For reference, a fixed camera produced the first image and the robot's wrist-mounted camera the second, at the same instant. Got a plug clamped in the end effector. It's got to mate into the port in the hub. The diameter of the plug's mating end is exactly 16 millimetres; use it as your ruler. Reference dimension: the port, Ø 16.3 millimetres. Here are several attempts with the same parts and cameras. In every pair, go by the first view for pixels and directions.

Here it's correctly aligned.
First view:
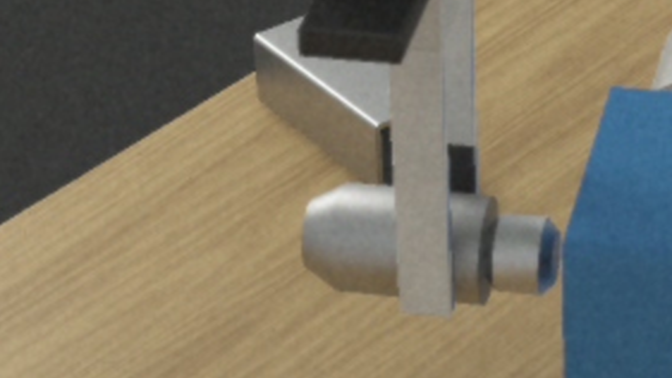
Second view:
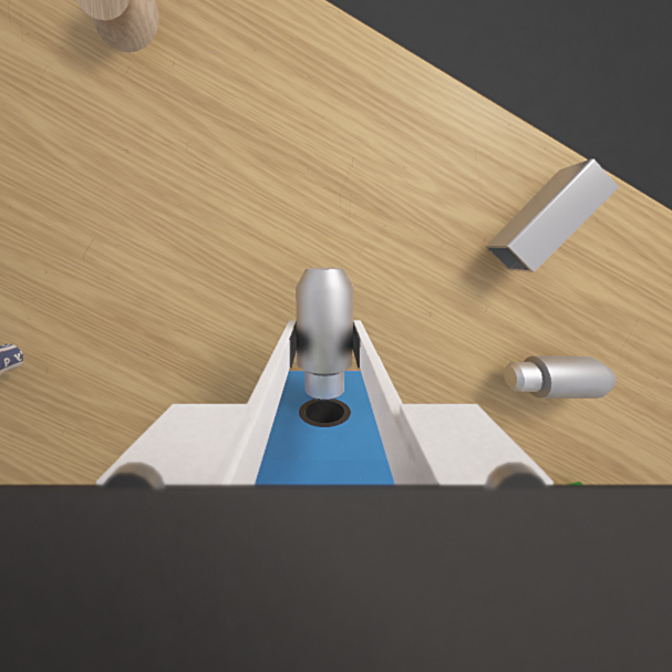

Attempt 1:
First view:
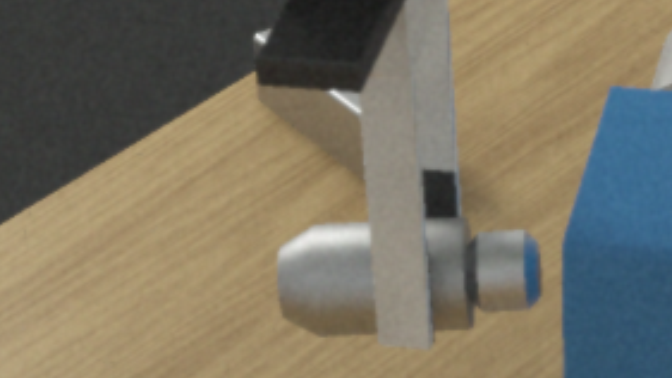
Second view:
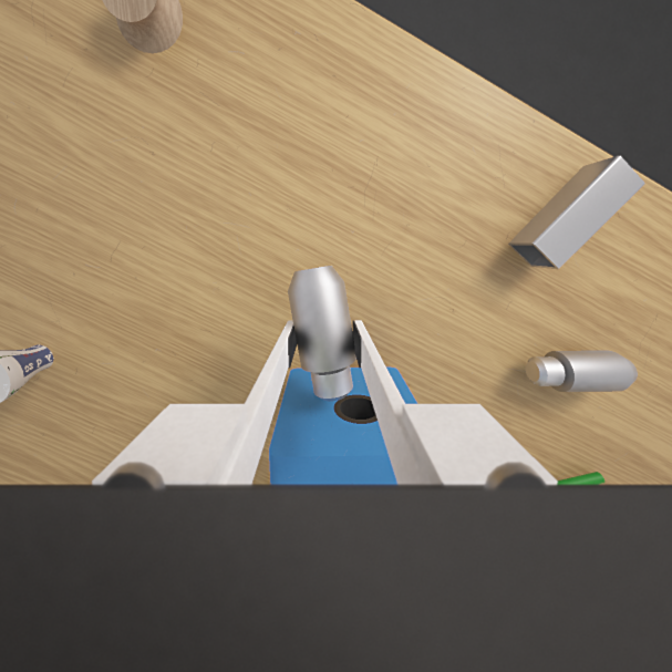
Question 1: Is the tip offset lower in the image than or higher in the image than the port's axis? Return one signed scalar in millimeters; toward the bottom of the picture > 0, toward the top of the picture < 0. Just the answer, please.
2.7
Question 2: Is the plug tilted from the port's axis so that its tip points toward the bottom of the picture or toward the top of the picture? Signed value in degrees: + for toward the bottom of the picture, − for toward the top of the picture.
-9
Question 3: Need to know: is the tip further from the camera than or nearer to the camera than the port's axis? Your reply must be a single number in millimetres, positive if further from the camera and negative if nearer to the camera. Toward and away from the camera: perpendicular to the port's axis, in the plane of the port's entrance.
-11.0
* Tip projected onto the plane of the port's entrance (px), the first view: (583, 273)
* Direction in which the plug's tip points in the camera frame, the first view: [0.99, -0.06, -0.09]
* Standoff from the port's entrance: 8.9 mm

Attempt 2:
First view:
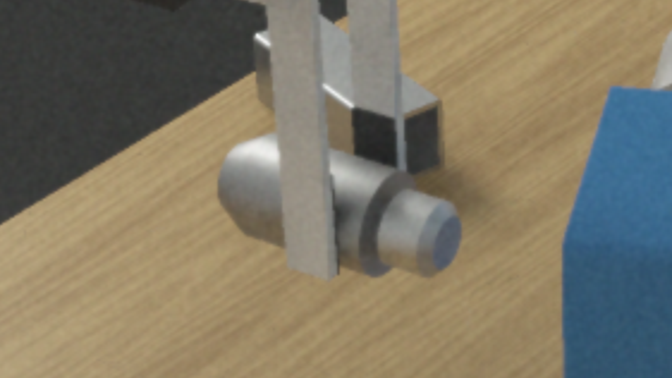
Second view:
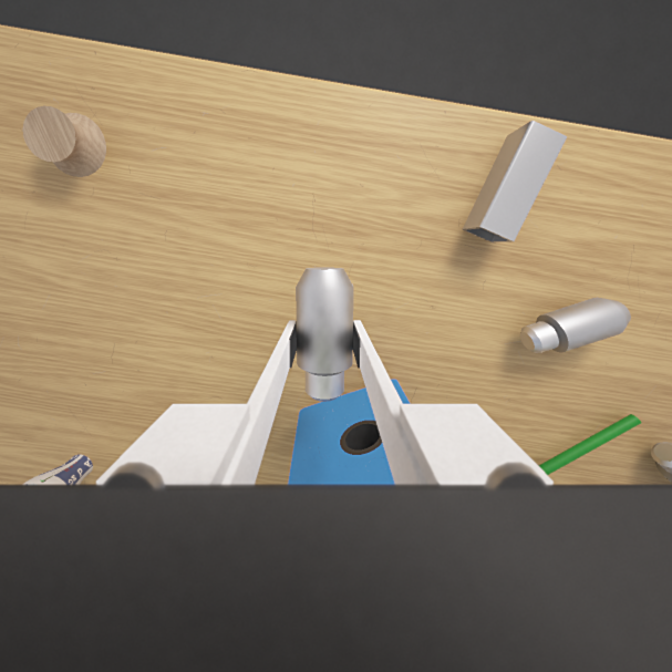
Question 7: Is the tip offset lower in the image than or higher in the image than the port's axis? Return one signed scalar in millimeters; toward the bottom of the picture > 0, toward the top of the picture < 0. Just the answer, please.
-0.7
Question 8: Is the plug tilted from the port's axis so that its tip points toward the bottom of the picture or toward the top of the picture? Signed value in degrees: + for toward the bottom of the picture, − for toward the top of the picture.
11
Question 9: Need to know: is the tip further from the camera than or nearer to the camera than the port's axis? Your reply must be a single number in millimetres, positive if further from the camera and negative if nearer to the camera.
-10.6
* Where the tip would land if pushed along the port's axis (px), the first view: (585, 256)
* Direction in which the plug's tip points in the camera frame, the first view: [0.86, 0.23, -0.46]
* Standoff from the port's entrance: 28.0 mm

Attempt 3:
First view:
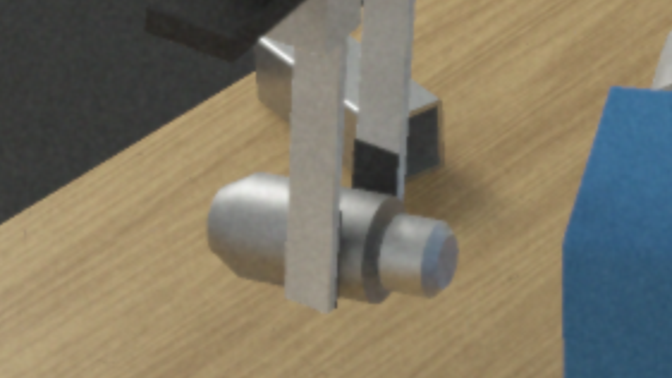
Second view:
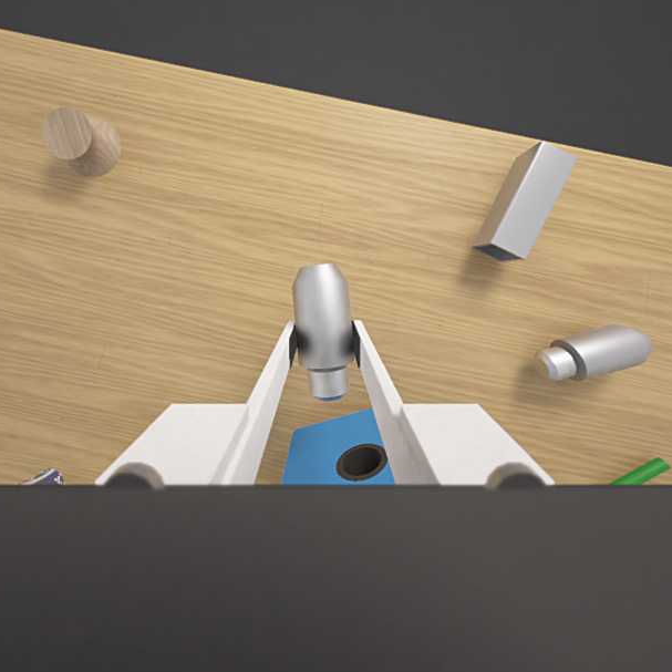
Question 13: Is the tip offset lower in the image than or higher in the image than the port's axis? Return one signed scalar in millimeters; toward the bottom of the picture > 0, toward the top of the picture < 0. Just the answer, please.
3.0
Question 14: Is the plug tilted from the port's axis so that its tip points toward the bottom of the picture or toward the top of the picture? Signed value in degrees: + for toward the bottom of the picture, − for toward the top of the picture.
5
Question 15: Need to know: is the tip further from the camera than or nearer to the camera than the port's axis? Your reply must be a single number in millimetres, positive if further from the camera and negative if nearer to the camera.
-3.7
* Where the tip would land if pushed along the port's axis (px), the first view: (588, 275)
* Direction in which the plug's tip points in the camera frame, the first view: [0.92, 0.13, -0.37]
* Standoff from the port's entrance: 28.9 mm

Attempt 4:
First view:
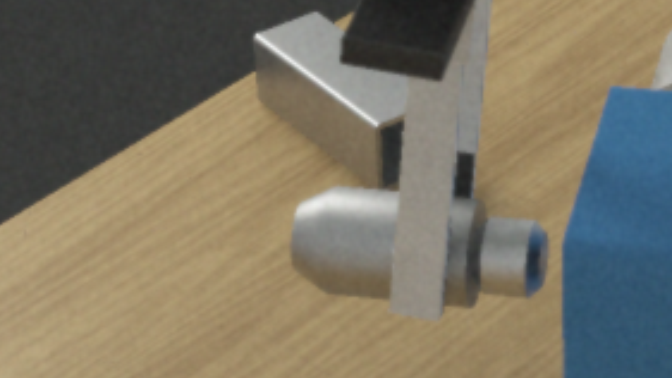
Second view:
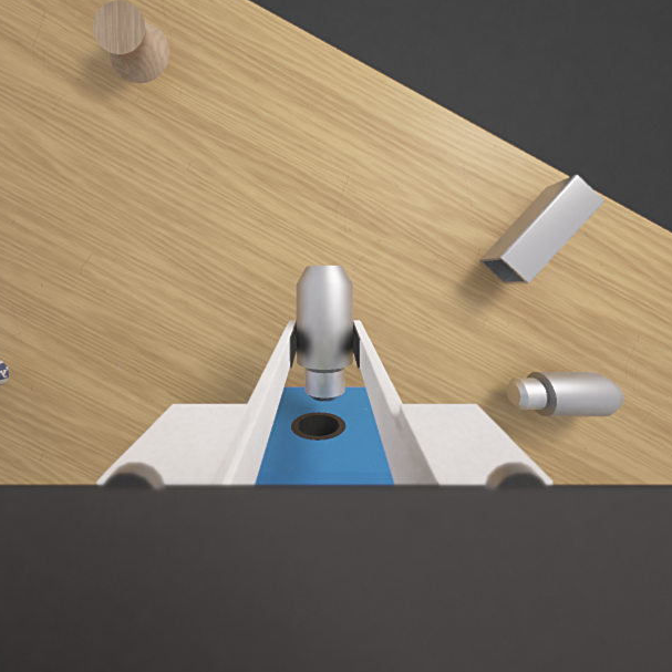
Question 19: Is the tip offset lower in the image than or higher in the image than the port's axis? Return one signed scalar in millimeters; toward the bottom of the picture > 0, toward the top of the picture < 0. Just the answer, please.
0.9
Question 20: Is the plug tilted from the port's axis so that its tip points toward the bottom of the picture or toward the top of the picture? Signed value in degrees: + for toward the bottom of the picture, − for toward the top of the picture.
0
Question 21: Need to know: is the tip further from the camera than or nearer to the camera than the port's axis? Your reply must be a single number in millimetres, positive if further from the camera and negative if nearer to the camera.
3.6
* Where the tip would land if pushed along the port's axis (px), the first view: (594, 265)
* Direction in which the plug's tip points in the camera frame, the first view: [0.98, 0.08, -0.19]
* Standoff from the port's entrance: 10.5 mm
